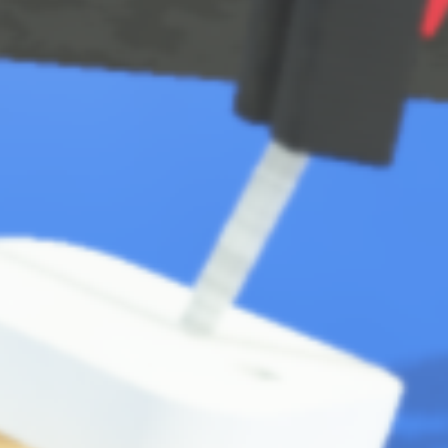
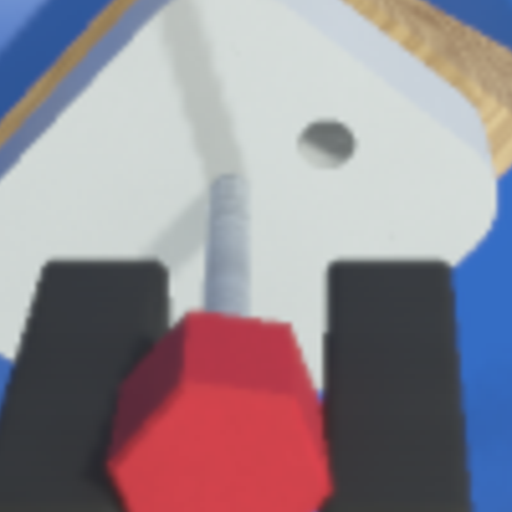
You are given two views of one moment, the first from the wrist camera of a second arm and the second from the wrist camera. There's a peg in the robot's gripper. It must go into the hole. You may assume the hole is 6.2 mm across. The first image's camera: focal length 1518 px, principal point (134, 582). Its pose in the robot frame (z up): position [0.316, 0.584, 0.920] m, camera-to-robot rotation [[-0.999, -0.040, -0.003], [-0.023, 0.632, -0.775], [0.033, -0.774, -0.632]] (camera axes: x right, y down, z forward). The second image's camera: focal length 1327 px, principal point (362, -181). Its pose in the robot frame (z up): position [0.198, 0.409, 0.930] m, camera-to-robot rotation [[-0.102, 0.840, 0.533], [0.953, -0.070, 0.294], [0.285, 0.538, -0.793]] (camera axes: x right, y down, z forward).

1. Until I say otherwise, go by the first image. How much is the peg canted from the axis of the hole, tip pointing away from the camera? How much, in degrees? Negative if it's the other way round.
1
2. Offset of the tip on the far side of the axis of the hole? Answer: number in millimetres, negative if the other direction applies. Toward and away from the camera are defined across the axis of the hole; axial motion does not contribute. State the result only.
9.1
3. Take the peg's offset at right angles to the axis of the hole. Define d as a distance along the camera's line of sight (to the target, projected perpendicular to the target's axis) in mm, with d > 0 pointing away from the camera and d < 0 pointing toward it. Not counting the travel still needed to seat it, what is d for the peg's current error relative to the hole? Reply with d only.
9.1
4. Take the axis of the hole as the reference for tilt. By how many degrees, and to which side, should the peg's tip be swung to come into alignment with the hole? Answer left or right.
12 degrees, right
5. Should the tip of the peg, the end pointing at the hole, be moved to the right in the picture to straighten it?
Yes
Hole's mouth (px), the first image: (254, 370)
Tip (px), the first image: (195, 328)
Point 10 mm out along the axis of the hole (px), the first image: (281, 280)
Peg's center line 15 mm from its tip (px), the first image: (259, 208)
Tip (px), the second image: (230, 192)
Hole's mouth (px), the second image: (326, 144)
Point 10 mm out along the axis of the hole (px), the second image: (326, 202)
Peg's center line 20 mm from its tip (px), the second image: (227, 283)
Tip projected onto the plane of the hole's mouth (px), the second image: (230, 188)
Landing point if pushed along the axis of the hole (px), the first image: (193, 334)
